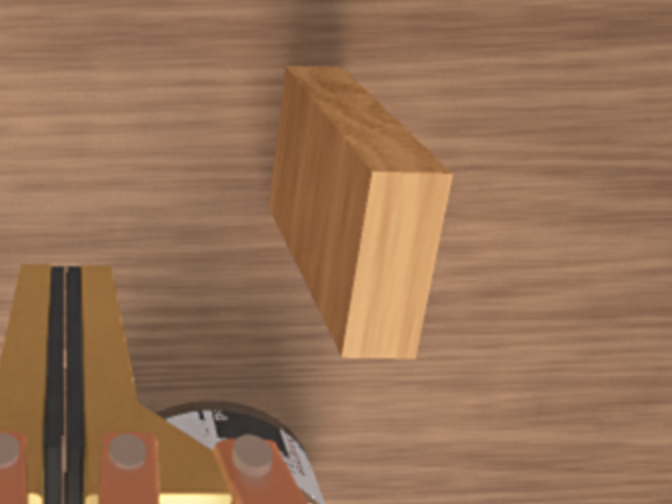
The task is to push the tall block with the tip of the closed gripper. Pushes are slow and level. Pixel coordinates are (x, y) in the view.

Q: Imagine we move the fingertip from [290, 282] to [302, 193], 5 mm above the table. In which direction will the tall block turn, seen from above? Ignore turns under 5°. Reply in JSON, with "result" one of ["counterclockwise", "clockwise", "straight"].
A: {"result": "straight"}
